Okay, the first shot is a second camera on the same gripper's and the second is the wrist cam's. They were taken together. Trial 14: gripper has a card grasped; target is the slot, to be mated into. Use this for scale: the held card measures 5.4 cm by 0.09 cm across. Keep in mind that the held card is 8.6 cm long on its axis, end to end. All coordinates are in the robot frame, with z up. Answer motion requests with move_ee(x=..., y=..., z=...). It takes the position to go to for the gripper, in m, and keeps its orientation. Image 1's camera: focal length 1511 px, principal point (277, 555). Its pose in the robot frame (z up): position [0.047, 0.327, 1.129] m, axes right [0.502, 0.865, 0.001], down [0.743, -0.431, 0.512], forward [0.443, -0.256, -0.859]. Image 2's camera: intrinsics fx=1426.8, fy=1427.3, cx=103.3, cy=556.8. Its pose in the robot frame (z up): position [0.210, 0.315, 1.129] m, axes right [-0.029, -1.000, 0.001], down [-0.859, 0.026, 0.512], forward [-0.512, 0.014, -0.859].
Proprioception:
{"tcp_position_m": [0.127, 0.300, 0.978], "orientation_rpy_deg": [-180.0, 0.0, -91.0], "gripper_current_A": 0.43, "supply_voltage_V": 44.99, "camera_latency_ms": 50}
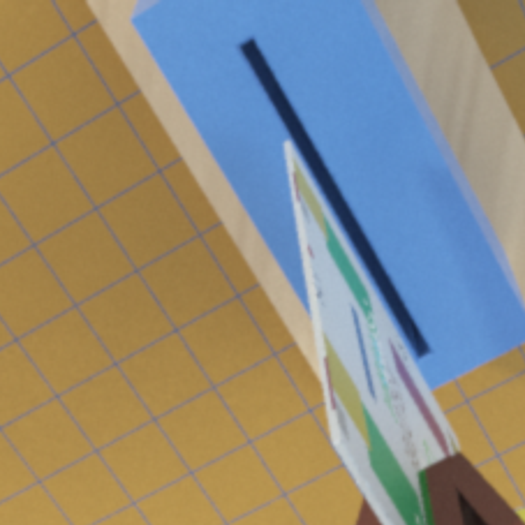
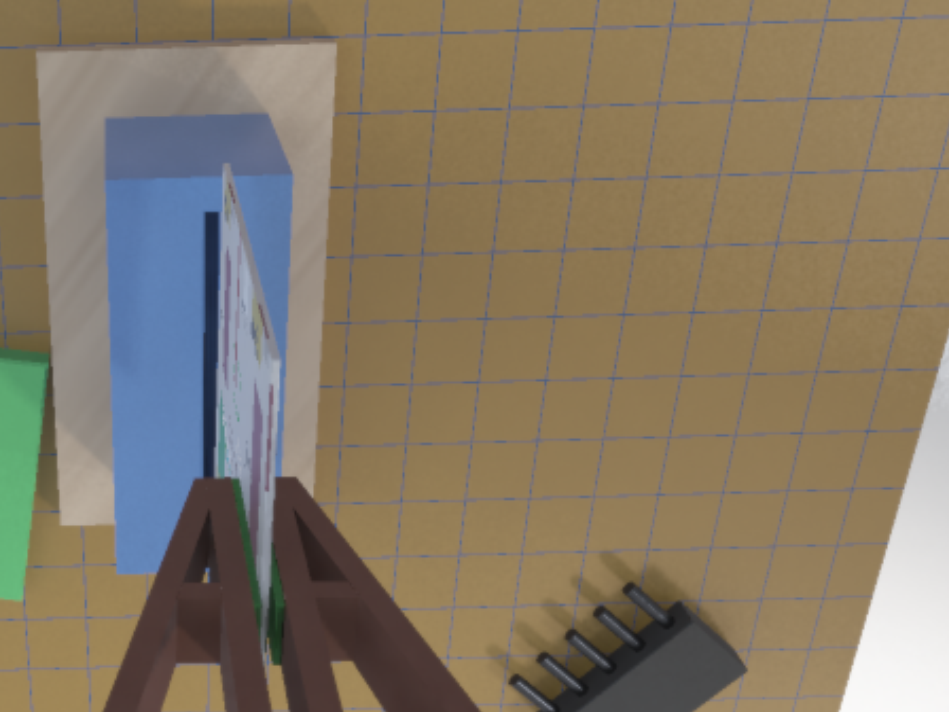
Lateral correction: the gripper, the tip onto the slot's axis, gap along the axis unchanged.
move_ee(x=0.116, y=0.301, z=0.978)
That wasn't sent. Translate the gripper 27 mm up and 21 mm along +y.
move_ee(x=0.127, y=0.321, z=1.005)
